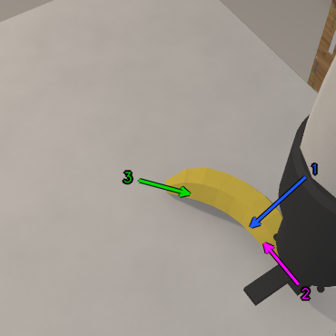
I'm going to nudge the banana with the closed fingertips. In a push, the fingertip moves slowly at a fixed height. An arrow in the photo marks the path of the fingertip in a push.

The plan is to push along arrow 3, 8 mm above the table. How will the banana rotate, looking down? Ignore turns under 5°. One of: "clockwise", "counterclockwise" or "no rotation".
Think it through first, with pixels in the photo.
The push goes from (139, 180) to (188, 193).
In the photo, it goes mostly right.
The center of mass is at (235, 203).
The push's line passes through the center of mass.
Pushing right, through the center of mass, slides it with almost no turn.
Answer: no rotation
